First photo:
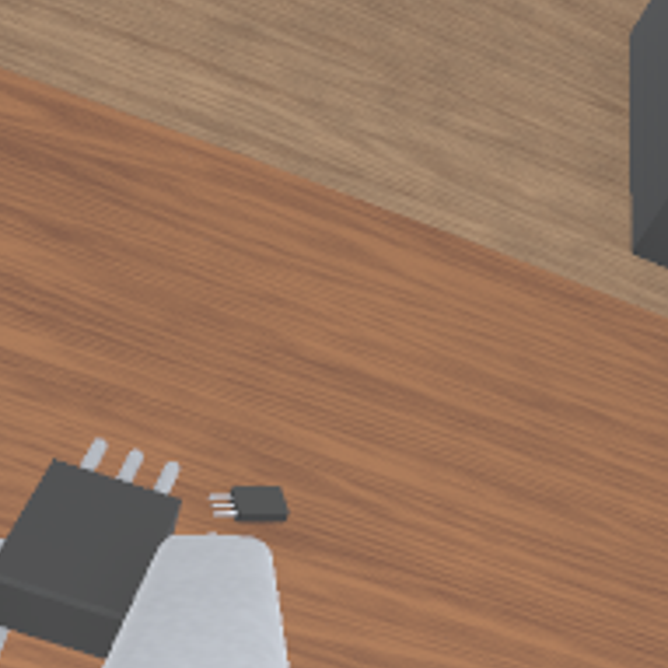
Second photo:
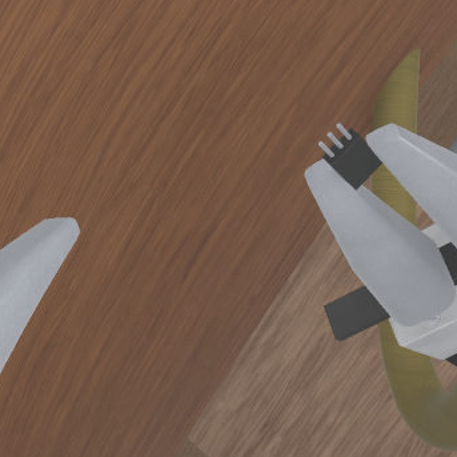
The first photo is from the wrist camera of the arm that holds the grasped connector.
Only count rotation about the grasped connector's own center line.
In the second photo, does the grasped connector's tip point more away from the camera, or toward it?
Toward
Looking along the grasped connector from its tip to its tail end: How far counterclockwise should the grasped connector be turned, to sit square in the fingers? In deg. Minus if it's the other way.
-21
